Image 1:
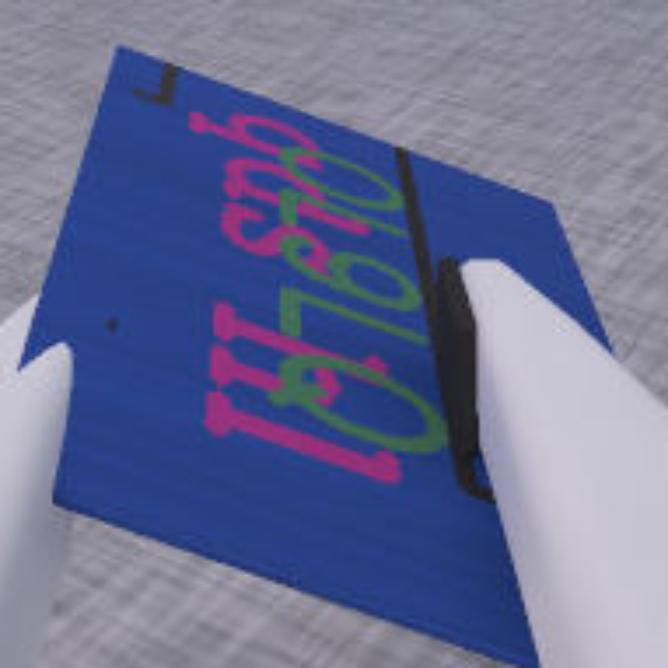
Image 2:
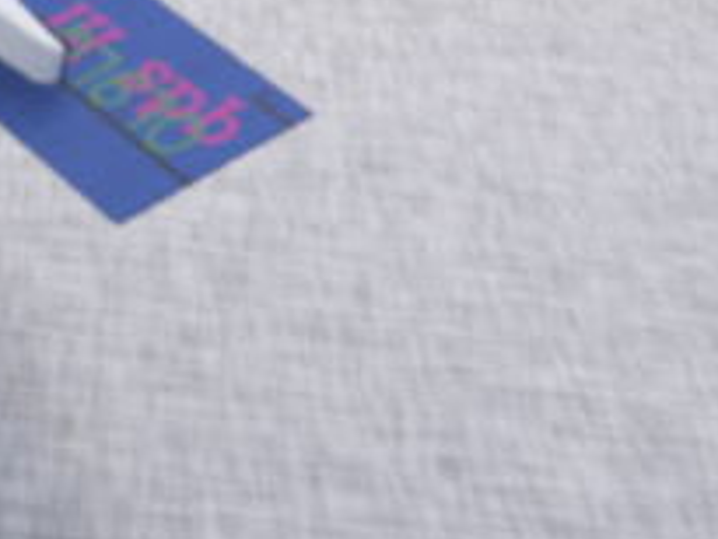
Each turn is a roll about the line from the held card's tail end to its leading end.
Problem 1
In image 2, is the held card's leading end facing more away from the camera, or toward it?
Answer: toward
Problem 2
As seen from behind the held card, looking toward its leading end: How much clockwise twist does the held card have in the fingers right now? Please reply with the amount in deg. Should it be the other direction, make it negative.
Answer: 21
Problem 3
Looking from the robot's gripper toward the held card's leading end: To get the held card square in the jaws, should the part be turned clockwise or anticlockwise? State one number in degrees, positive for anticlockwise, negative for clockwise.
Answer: 21
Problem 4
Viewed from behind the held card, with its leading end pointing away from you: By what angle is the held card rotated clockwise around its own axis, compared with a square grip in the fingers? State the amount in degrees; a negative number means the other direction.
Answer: 21
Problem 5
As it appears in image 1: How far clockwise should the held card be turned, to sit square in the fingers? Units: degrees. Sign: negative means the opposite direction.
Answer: -21
